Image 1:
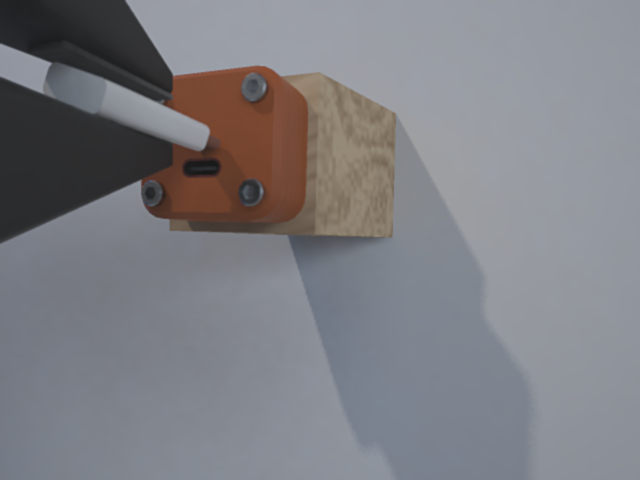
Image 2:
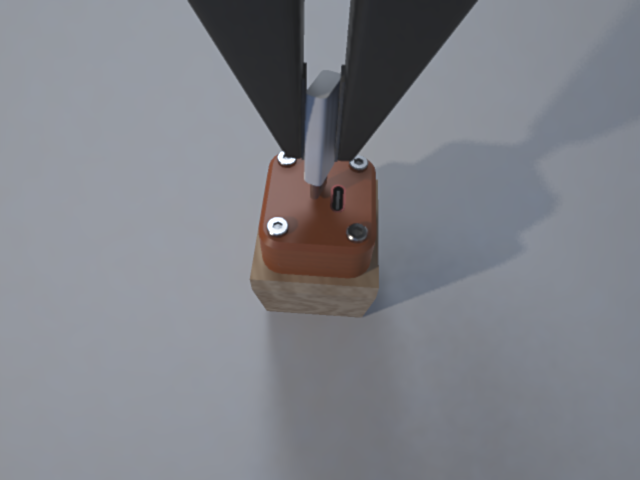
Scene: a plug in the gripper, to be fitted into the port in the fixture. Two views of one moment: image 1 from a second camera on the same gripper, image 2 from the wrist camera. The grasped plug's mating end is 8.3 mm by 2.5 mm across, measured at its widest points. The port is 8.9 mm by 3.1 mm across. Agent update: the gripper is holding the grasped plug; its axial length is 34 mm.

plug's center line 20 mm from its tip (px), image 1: [141, 114]
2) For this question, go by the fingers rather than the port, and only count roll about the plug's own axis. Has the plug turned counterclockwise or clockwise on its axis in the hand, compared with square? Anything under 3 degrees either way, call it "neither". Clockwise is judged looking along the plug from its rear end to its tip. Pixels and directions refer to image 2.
clockwise
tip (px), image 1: [204, 139]
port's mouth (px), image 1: [201, 167]
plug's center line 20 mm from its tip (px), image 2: [321, 134]
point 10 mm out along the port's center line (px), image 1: [170, 159]
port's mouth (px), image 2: [338, 198]
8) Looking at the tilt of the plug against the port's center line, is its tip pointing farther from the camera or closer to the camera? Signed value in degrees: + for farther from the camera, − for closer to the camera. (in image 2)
-4.1
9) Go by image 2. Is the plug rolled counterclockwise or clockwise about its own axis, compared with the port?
clockwise
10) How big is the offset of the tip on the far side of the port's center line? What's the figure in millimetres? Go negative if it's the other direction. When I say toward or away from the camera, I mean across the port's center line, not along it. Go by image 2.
1.5
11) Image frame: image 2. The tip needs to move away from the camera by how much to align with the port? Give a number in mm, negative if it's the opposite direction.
-1.5
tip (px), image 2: [318, 189]
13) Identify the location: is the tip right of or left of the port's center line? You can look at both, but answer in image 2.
left
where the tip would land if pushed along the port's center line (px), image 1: [207, 141]
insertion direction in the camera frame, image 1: [0.35, 0.01, 0.94]
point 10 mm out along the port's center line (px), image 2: [340, 174]
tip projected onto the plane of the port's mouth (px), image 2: [318, 192]
